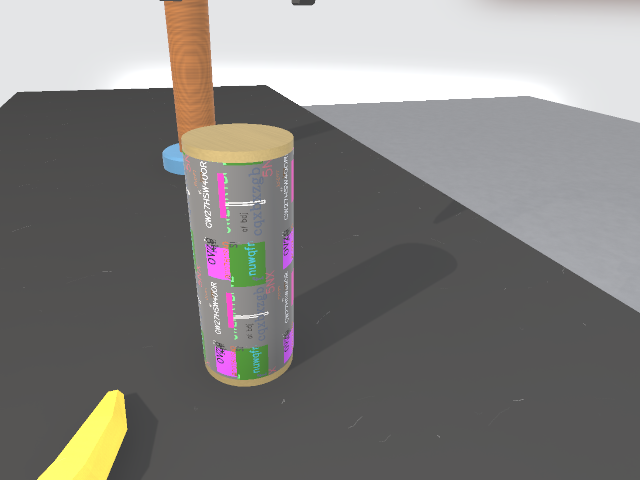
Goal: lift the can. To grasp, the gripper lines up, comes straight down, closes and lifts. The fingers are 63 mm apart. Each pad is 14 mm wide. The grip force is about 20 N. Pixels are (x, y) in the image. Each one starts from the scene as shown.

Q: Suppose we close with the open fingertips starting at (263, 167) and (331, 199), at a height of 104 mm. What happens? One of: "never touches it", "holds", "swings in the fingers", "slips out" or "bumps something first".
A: slips out

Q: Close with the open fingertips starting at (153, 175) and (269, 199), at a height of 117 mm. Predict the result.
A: It slips out as the fingers close.

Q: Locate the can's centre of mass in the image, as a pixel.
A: (244, 258)

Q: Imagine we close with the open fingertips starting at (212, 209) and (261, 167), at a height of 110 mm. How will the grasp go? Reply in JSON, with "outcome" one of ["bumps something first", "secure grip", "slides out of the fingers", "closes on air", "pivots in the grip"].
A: {"outcome": "secure grip"}

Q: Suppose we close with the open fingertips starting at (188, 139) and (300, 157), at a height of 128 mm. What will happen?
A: It's held firmly, and lifts cleanly.

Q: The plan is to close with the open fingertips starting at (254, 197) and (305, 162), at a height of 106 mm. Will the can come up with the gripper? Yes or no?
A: No

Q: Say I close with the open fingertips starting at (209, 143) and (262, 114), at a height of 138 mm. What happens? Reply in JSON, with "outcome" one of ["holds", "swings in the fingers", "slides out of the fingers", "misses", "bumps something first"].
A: {"outcome": "misses"}

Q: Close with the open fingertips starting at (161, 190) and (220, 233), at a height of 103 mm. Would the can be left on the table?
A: Yes

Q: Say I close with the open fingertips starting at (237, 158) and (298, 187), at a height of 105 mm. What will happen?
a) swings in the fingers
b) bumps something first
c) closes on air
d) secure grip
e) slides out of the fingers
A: b
